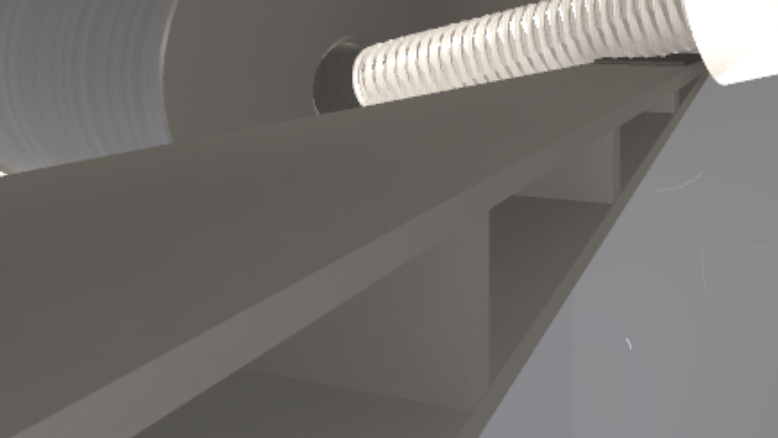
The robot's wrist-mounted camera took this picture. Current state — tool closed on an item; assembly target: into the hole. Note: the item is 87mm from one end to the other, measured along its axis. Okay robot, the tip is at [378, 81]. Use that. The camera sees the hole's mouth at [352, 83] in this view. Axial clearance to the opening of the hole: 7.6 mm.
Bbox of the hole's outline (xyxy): [321, 43, 381, 124]
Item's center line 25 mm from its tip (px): [481, 57]
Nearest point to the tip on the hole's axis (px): [382, 86]
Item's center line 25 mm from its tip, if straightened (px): [483, 91]
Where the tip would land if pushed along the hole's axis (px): [348, 79]
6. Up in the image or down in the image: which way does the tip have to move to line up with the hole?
Down
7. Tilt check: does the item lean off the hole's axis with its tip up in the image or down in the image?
Down
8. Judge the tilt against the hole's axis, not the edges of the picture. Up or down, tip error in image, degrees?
Down 16°
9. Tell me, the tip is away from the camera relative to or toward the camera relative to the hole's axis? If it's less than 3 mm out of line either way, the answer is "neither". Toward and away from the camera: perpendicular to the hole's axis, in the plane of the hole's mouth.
neither
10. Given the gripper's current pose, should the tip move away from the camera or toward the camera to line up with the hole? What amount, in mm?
1.4 mm away
